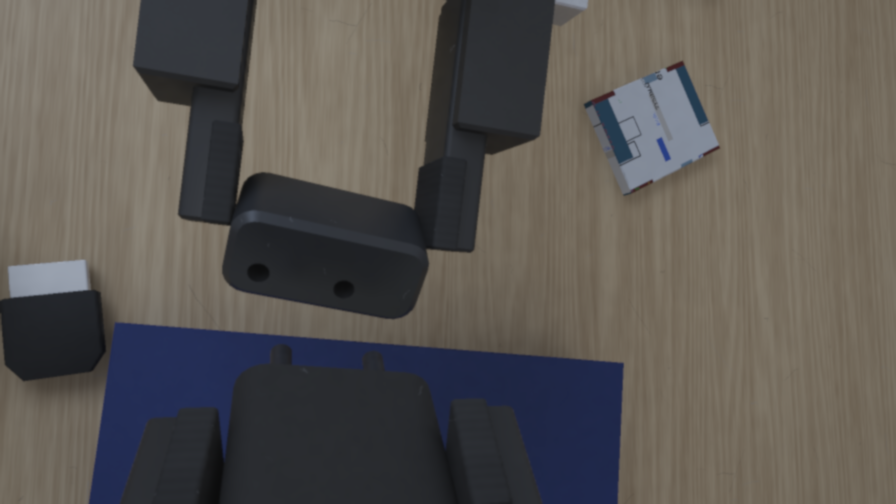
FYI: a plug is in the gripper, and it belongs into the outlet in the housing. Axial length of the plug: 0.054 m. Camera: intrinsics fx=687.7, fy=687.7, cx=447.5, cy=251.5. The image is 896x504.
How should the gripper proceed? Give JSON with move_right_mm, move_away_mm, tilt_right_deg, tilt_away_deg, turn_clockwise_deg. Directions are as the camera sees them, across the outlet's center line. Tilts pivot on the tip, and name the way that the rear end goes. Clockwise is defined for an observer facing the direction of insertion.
{"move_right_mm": -6.3, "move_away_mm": -8.1, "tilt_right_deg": -3, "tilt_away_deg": 1, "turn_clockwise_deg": 5}
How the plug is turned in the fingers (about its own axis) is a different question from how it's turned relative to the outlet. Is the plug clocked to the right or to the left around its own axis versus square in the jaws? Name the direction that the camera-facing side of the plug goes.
Right
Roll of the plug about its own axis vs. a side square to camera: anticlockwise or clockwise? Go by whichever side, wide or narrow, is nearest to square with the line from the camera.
Clockwise
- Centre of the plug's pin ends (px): [327, 354]
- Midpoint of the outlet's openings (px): [301, 281]
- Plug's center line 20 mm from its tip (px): [331, 420]
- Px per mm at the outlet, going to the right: 4.6
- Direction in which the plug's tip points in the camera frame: [-0.19, -0.49, 0.85]
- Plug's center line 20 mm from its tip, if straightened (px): [326, 421]
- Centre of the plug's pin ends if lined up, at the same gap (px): [298, 321]
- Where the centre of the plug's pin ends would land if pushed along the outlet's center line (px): [328, 312]
